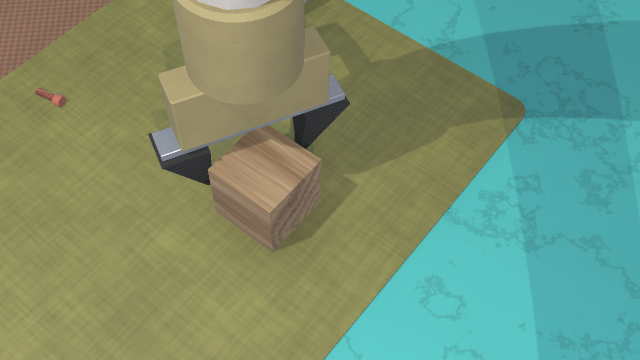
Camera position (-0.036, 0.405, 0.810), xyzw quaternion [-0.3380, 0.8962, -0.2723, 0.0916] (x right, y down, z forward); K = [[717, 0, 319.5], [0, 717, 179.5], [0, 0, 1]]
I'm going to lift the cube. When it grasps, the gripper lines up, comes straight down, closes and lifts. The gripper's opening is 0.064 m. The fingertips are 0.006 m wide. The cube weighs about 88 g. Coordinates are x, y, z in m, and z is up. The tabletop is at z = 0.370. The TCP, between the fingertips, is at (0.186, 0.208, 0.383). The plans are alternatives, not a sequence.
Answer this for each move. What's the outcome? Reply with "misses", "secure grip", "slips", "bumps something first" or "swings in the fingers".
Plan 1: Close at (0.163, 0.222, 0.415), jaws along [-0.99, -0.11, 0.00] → secure grip
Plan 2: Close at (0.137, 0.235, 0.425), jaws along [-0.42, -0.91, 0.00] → misses
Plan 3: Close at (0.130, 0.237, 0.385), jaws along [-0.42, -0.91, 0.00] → slips
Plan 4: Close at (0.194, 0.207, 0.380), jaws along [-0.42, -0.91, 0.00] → slips
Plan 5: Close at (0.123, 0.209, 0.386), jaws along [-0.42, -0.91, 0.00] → bumps something first
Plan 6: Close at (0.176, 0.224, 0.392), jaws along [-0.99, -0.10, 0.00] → bumps something first
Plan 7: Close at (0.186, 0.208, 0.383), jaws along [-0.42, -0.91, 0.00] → slips
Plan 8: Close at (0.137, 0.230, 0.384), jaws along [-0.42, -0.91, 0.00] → slips
